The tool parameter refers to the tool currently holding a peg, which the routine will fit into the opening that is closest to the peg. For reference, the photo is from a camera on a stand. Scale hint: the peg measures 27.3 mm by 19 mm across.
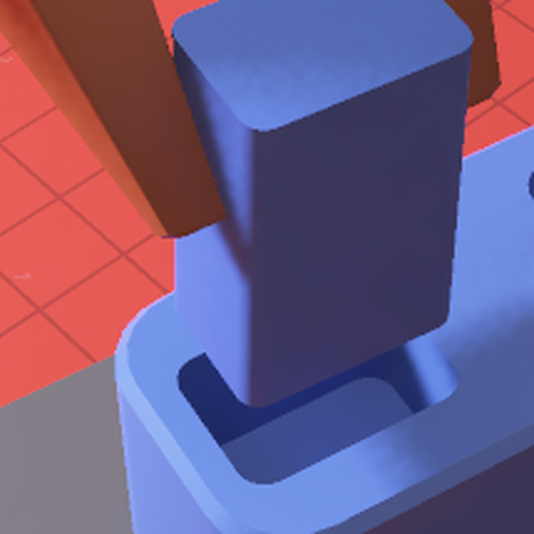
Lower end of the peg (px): (312,308)
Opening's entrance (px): (317,378)
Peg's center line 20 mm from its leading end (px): (316,186)
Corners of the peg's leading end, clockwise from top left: (166,297), (370,210), (458,319), (248,414)
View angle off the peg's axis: 41°
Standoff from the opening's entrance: 12 mm
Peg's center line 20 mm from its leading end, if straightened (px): (307,186)
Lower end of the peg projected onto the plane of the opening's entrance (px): (314,373)

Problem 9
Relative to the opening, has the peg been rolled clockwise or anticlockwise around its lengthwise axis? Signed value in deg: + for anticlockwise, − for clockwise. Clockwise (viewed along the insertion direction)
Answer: 0

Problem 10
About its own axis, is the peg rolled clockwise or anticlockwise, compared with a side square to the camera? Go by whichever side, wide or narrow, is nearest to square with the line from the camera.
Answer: Anticlockwise

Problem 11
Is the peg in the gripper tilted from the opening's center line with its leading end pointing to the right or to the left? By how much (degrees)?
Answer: 3° left

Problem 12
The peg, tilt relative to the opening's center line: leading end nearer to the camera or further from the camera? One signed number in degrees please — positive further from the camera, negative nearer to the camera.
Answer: 0
